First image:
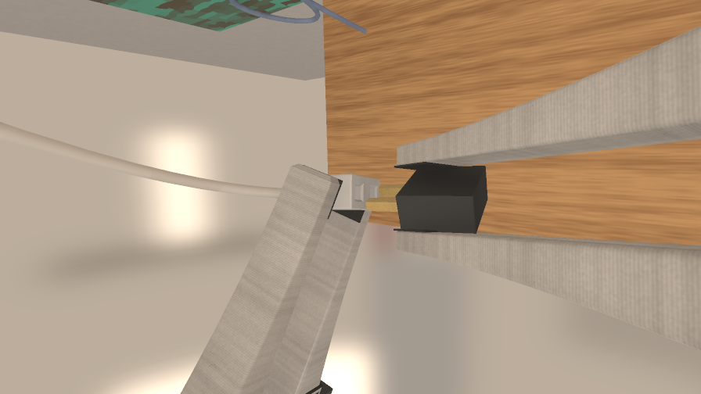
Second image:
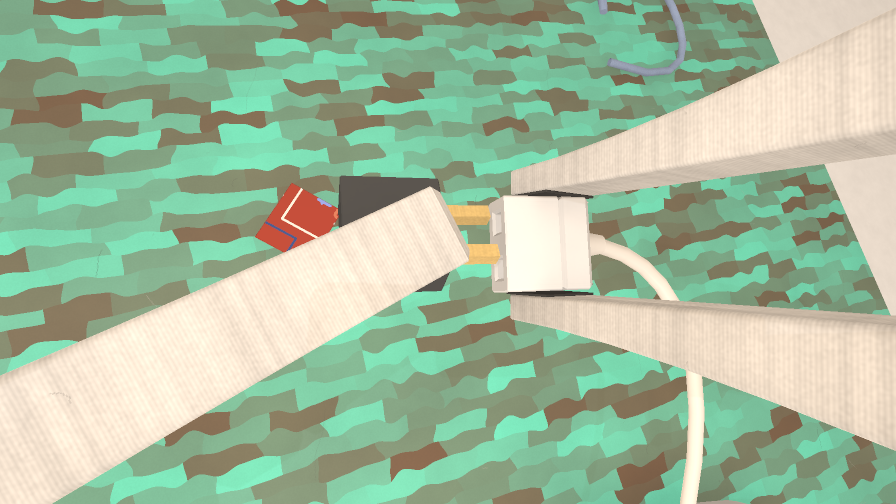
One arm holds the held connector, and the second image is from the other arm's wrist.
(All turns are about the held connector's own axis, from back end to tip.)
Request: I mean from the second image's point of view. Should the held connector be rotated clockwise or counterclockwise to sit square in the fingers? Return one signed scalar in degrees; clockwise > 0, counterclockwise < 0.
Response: 28
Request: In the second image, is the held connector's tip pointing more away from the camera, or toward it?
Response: Away
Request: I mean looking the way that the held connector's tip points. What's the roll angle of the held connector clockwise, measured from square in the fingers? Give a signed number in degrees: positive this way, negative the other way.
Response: -28
